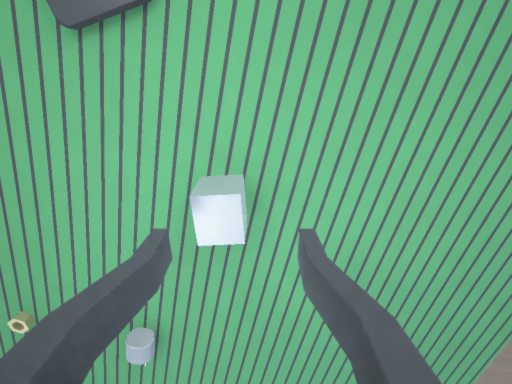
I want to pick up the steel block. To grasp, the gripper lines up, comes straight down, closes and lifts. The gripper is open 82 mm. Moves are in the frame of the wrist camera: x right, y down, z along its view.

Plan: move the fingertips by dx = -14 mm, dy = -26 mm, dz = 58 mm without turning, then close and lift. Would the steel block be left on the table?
No

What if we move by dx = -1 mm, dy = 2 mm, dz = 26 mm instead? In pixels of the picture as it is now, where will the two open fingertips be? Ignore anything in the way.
(179, 240) and (291, 240)

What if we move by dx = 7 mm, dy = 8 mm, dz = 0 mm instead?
(181, 257) and (309, 257)

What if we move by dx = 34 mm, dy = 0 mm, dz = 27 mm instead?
(227, 237) and (338, 237)

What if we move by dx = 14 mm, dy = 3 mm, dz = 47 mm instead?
(205, 236) and (306, 236)
